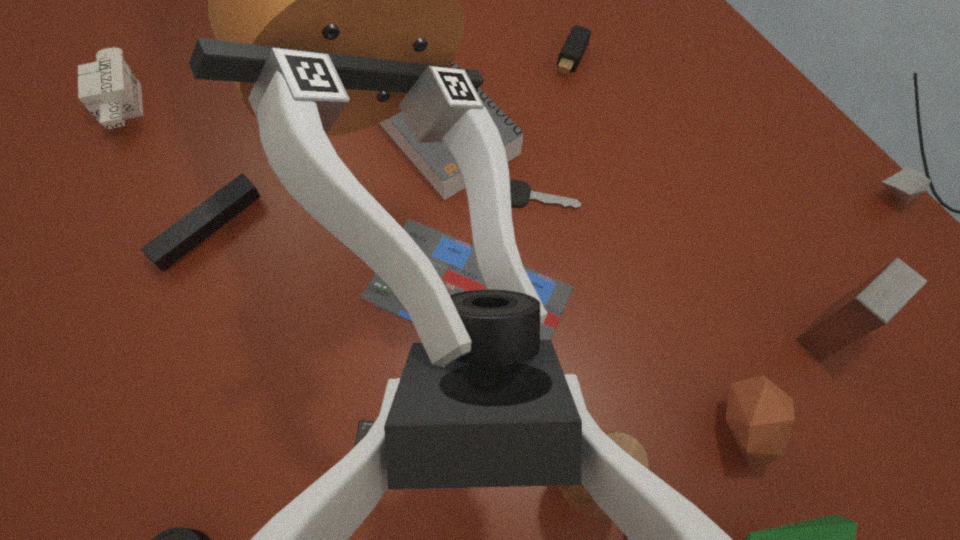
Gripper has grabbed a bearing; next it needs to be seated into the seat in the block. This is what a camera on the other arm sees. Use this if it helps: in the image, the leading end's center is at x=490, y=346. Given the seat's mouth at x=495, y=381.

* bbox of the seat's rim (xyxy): [439, 361, 552, 406]
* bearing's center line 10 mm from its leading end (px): x=490, y=313
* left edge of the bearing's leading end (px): x=440, y=346
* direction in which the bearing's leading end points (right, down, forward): [0.00, 0.97, 0.23]
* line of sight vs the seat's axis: 67°
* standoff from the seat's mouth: 2.4 mm
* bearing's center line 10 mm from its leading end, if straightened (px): x=489, y=313
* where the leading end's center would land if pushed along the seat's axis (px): x=490, y=354
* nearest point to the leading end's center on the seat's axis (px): x=495, y=373
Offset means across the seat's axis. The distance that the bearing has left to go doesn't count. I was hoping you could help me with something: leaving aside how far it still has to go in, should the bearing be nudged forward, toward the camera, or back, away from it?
forward
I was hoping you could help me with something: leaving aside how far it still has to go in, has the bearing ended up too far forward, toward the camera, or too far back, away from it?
back
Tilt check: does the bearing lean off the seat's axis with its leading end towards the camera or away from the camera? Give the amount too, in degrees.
1° away
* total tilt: 2°
